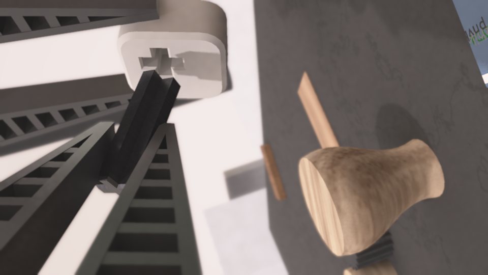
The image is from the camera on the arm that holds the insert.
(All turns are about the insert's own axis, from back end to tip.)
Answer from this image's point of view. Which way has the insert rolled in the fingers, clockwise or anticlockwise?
Anticlockwise
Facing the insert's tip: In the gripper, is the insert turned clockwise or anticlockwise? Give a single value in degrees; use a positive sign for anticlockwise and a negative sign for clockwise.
-25.7
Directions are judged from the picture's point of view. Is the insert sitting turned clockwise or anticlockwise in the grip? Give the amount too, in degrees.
Anticlockwise, 25.7°
